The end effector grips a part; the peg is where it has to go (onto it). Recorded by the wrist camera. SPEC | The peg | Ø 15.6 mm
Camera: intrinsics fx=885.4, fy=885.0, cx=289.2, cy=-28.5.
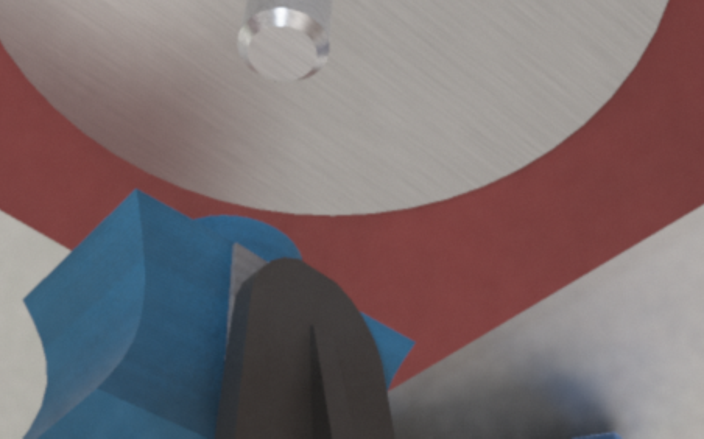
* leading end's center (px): (227, 267)
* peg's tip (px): (282, 53)
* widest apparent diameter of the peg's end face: 69 px
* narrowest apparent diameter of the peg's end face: 54 px
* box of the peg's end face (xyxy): [247, 25, 316, 80]
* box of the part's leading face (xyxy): [150, 213, 303, 316]
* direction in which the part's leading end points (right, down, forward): [0.00, -0.53, 0.85]
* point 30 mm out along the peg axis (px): (263, 186)
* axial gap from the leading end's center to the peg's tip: 42 mm
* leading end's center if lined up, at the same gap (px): (253, 254)
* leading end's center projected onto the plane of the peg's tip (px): (261, 65)
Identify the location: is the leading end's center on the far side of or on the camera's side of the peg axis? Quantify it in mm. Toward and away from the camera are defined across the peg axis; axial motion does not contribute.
far side, 3 mm
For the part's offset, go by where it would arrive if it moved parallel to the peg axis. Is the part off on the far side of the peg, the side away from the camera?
Yes
